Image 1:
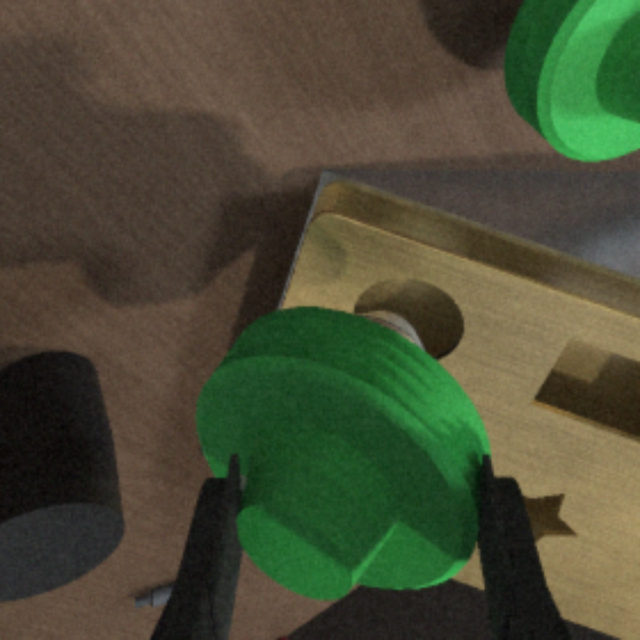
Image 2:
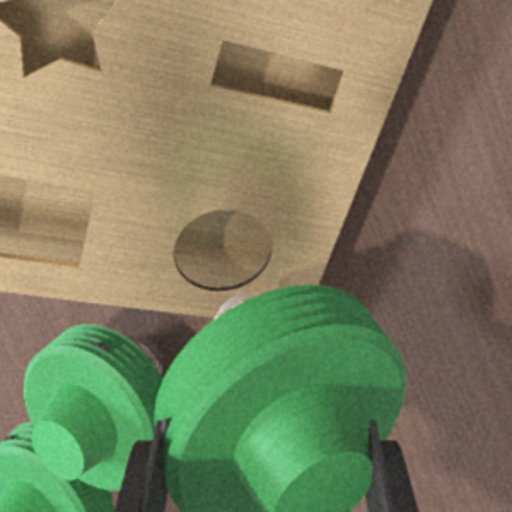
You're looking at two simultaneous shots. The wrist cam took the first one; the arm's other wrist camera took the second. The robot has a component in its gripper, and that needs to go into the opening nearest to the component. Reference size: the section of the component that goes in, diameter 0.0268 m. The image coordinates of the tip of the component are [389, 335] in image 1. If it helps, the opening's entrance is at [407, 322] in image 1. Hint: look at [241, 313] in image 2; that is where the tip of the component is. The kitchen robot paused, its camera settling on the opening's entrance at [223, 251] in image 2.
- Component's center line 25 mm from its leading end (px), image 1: [350, 421]
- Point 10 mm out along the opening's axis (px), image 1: [404, 351]
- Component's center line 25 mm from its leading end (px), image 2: [274, 385]
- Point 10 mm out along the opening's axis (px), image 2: [226, 274]
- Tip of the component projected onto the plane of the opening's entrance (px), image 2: [236, 277]
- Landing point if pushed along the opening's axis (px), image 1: [395, 291]
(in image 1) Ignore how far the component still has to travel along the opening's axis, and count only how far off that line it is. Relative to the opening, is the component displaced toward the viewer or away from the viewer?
Toward the viewer
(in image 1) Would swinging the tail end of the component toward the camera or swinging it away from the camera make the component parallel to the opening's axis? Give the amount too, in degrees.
1 degree toward
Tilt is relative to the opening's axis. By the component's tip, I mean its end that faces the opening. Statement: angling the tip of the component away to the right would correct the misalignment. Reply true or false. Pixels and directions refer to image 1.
false
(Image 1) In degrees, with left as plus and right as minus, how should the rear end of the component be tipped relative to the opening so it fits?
-12°
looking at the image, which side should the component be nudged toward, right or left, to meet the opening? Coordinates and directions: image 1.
right
